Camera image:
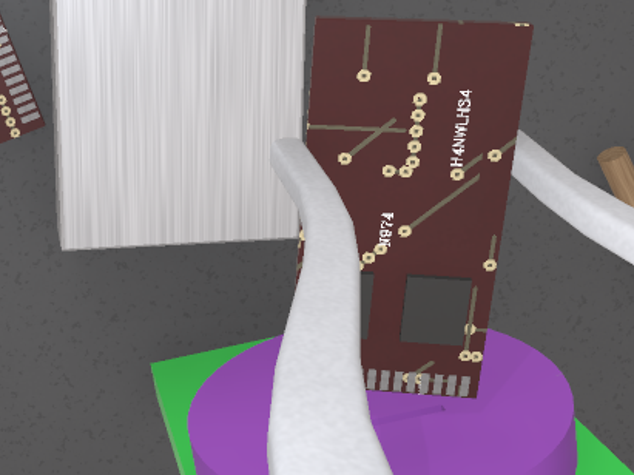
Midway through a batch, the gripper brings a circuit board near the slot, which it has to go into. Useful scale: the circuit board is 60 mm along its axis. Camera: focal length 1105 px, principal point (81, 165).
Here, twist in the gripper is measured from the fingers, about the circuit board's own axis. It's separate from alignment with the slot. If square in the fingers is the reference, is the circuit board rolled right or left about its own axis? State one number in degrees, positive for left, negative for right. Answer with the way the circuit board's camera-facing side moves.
+14

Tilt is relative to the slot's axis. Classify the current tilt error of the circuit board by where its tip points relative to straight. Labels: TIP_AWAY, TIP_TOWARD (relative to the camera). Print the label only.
TIP_AWAY

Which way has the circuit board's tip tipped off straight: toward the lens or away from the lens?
Away from the lens, by 5°.

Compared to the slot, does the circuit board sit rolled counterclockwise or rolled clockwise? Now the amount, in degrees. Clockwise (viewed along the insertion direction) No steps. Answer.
Clockwise, 14 deg

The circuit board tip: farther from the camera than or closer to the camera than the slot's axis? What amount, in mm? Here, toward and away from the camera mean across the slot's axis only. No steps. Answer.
Closer, 1.3 mm

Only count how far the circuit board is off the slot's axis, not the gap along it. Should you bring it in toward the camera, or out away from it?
Out away from it

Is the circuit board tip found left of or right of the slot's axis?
Right

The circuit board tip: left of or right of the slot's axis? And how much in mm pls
Right, 4.6 mm

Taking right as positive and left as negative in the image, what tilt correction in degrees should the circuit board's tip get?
11°
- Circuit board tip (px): (380, 389)
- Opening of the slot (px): (356, 426)
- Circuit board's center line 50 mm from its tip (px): (414, 87)
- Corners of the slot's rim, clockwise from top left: (267, 442), (441, 404), (446, 410), (270, 448)
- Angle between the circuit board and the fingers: 90 deg
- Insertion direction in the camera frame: [0.19, 0.94, 0.28]
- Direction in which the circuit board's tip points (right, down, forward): [0.01, 0.92, 0.39]
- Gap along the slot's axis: 7.1 mm
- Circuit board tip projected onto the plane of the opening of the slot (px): (386, 428)
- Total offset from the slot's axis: 4.8 mm
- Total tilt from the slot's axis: 12 deg
